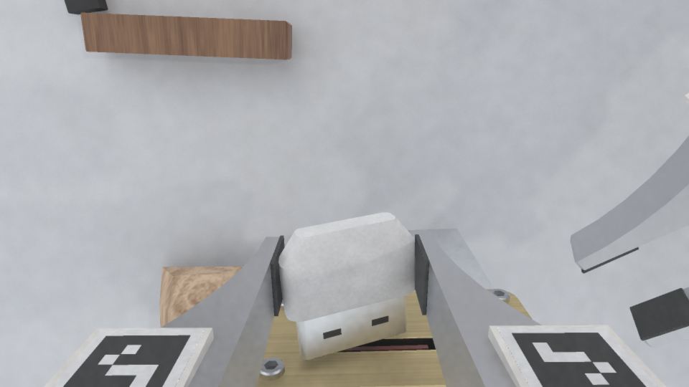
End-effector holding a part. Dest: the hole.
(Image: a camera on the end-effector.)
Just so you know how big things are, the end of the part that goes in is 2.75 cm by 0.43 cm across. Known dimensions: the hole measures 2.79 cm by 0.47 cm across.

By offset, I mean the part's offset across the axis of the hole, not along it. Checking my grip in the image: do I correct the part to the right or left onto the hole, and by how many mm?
Right, 6.9 mm
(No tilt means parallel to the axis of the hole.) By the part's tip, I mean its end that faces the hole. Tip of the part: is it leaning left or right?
Right.
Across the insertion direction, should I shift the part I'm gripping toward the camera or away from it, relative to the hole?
I should shift it away from the camera.
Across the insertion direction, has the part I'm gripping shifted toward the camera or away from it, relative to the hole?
It has shifted toward the camera.
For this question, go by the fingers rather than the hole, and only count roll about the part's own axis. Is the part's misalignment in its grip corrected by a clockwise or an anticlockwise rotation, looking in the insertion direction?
Clockwise
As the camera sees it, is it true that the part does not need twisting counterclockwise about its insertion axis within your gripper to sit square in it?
Yes
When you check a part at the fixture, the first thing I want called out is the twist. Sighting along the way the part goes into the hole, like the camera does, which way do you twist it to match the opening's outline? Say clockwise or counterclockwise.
clockwise
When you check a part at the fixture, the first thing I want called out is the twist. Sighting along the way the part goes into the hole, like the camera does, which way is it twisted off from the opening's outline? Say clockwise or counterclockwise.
counterclockwise
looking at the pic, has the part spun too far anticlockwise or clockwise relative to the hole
anticlockwise
